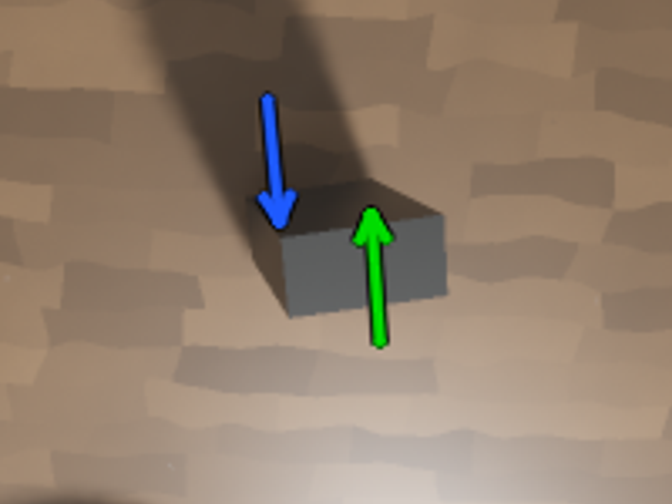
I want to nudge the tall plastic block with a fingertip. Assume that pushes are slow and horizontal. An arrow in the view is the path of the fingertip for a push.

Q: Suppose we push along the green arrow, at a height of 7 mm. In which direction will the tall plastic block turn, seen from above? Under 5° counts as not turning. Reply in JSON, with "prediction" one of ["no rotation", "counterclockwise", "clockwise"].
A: {"prediction": "counterclockwise"}
